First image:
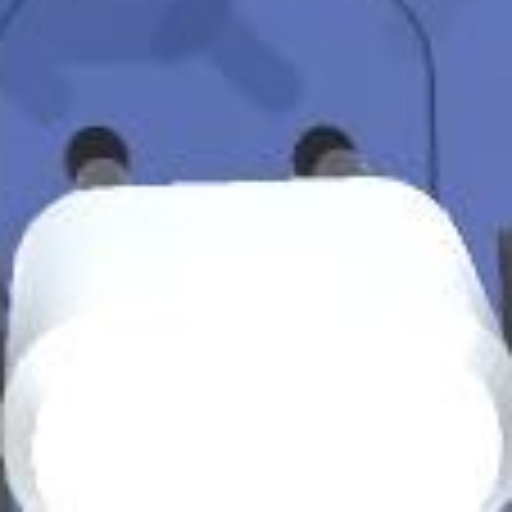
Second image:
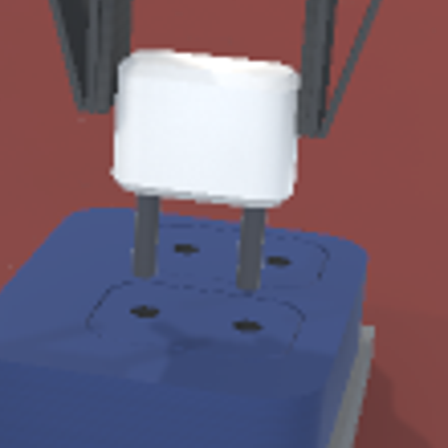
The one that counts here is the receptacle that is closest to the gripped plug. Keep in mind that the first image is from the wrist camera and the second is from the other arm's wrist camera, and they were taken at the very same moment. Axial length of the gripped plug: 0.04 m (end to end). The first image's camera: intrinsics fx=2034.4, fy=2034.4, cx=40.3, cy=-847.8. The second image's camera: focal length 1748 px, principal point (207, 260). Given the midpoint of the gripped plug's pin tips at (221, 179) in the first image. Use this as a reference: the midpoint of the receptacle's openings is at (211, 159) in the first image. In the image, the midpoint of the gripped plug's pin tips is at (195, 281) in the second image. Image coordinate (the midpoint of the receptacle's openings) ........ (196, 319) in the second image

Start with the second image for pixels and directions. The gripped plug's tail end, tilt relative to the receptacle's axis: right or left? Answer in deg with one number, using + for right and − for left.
0

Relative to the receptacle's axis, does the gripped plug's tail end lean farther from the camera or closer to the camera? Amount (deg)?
0°

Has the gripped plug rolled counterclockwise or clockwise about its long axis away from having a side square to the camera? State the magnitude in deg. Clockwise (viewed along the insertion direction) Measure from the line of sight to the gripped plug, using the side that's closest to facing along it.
clockwise, 8°

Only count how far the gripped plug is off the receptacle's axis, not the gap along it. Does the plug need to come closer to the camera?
No.

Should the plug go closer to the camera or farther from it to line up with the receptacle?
Farther
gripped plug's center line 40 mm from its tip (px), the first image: (266, 443)
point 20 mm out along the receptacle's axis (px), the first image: (227, 264)
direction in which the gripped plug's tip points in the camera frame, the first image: [0.02, 0.11, 0.99]
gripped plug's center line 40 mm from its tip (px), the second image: (211, 65)
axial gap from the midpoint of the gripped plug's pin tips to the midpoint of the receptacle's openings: 7.8 mm
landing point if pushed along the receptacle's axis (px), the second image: (192, 321)
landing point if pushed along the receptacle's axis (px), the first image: (215, 142)
